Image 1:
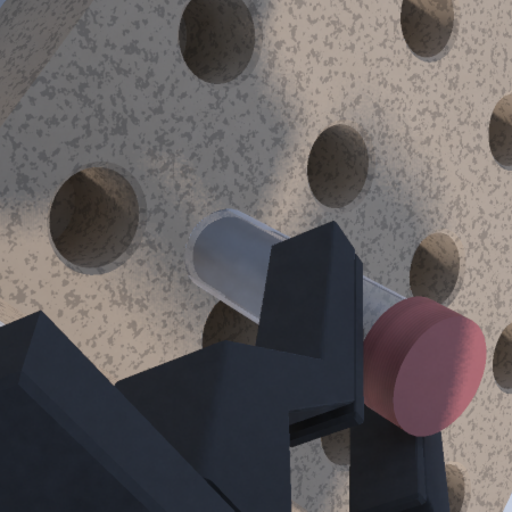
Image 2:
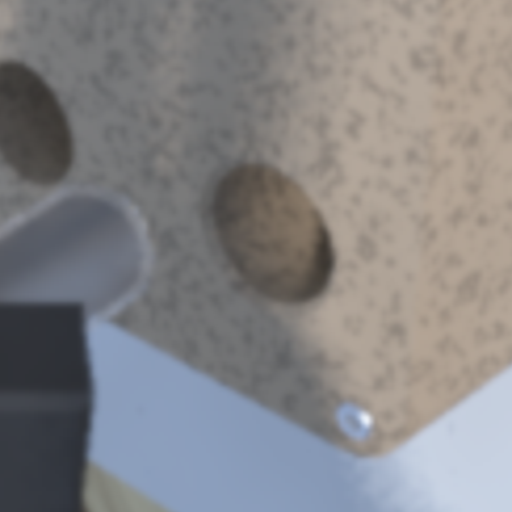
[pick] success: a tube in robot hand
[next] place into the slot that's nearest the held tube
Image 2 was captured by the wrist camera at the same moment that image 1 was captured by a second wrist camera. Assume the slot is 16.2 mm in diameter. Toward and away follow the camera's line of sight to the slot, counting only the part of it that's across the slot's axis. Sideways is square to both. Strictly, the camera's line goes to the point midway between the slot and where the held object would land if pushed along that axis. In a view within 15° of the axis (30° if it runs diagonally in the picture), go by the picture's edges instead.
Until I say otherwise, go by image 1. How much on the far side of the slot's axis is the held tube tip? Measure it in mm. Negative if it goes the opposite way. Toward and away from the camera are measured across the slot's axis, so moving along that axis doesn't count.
+8
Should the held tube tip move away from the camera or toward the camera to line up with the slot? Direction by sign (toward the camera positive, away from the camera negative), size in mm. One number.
+8
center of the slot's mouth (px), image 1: (98, 218)
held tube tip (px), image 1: (217, 247)
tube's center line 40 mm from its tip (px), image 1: (395, 350)
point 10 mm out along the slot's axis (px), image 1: (134, 227)
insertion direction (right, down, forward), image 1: [-0.70, -0.12, 0.71]
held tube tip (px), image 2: (104, 239)
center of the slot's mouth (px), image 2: (264, 238)
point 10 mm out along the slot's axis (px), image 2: (200, 276)
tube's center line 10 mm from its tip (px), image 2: (43, 280)
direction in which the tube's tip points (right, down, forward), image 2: [0.67, -0.37, 0.65]
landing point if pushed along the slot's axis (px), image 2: (242, 164)
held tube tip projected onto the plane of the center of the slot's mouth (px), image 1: (141, 229)
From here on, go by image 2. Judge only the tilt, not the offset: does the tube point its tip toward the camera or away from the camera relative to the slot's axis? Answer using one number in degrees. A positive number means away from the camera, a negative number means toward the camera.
+10
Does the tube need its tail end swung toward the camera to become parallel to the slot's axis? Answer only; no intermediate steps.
no
